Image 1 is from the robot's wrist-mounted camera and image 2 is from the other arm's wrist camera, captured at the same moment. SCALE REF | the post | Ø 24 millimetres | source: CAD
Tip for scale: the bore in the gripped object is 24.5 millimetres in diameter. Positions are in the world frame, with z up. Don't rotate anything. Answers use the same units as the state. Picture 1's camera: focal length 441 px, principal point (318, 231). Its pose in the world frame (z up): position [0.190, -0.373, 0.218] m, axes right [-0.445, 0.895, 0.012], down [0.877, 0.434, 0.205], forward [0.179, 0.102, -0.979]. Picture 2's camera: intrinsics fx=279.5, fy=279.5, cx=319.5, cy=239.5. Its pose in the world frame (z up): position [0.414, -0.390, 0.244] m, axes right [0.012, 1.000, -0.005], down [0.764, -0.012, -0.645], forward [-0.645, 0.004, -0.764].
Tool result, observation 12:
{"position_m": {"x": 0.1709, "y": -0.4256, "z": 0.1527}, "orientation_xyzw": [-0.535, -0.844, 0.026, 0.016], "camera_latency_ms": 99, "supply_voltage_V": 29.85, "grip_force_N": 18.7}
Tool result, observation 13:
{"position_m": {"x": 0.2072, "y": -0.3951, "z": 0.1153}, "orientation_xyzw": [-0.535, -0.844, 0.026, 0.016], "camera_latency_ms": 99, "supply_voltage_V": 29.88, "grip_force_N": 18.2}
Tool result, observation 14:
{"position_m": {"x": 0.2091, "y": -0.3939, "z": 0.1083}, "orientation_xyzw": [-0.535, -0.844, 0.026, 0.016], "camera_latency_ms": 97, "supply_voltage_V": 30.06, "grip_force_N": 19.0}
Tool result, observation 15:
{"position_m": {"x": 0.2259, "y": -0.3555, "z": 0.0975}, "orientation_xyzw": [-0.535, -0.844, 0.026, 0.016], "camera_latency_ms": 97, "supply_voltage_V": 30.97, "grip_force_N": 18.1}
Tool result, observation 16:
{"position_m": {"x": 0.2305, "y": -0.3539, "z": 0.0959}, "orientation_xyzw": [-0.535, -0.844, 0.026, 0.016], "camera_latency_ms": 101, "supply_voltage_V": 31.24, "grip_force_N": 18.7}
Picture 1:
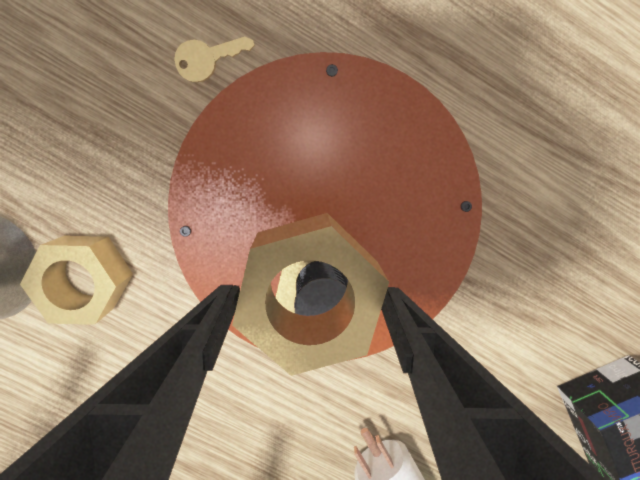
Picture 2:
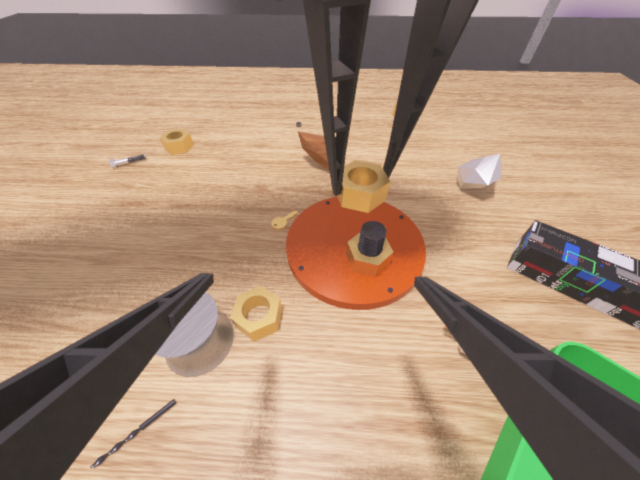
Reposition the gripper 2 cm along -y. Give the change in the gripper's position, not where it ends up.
{"x": 0.0000, "y": -0.0200, "z": 0.0000}
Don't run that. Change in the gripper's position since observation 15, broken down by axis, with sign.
{"x": 0.0046, "y": 0.0016, "z": -0.0016}
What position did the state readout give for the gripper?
{"x": 0.2305, "y": -0.3539, "z": 0.0959}
